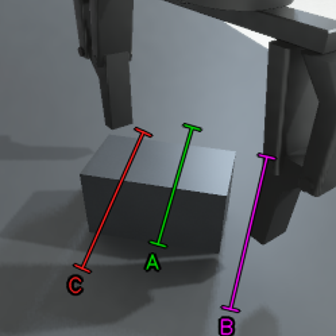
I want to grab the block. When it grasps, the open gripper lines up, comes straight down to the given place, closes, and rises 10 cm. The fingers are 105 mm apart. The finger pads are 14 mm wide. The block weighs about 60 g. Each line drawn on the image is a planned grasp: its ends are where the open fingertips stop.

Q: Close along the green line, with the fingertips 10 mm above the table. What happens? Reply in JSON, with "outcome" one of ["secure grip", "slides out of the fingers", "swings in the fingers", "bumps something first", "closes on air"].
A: {"outcome": "secure grip"}
